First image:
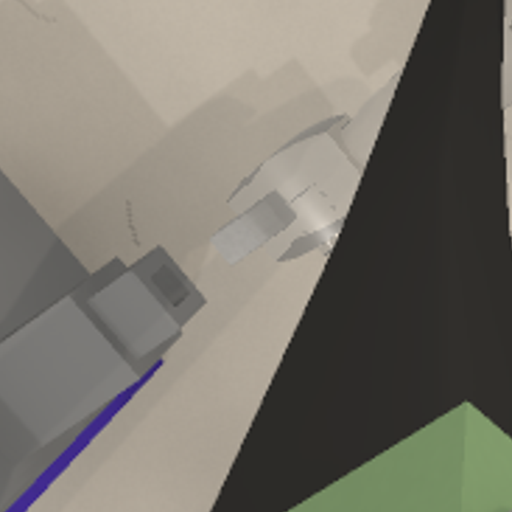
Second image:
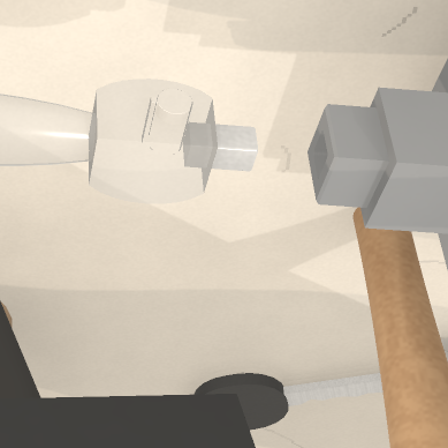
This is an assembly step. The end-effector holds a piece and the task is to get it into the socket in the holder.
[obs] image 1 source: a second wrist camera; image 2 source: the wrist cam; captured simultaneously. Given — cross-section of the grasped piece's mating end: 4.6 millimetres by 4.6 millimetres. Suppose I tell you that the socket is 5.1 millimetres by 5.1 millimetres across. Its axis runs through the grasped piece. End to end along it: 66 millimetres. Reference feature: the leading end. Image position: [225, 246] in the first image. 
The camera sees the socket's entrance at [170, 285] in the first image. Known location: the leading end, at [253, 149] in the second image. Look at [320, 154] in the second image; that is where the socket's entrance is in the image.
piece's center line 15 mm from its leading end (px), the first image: [315, 184]
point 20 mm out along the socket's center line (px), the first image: [288, 202]
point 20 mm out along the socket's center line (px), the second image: [178, 143]
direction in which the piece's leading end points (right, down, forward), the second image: [1.00, 0.07, 0.06]
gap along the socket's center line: 9.5 mm
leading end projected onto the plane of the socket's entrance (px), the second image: [320, 154]
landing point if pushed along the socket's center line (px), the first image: [170, 286]
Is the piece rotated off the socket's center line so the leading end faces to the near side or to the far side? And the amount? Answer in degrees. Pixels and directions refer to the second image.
0°
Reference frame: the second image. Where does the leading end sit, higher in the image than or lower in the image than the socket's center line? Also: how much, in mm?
0.0 mm
